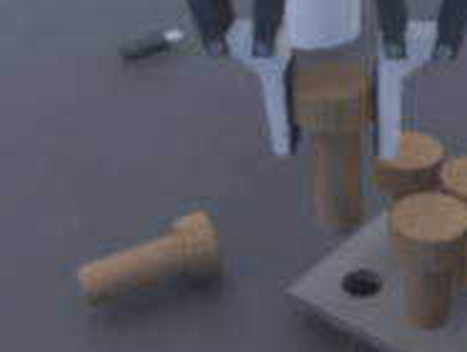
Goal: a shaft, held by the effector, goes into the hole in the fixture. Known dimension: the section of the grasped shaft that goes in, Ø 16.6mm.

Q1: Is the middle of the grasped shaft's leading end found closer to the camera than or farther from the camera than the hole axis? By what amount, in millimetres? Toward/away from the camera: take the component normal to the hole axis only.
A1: Farther, 1 mm
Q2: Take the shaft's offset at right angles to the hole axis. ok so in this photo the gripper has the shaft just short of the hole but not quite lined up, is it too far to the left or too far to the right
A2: too far to the left
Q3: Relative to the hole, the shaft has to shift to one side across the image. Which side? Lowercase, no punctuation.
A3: right
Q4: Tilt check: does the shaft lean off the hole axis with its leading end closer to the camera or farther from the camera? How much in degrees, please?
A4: 0 degrees
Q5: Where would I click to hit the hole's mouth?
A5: x=362, y=283
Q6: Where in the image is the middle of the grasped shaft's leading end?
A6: x=341, y=224
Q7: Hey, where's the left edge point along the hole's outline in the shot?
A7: x=341, y=284
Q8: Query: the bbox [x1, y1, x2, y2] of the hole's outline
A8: [341, 269, 384, 297]
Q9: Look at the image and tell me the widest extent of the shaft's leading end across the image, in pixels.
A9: 34 px
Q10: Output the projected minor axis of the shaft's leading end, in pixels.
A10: 20 px
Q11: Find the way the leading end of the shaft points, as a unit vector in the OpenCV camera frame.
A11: [-0.02, 0.80, 0.59]
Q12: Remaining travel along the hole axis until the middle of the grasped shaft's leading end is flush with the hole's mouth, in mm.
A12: 29 mm
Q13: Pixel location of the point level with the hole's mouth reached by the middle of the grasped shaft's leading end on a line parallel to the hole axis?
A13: x=344, y=282
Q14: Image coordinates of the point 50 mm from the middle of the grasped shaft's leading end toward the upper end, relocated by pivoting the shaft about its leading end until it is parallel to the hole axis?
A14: x=335, y=104
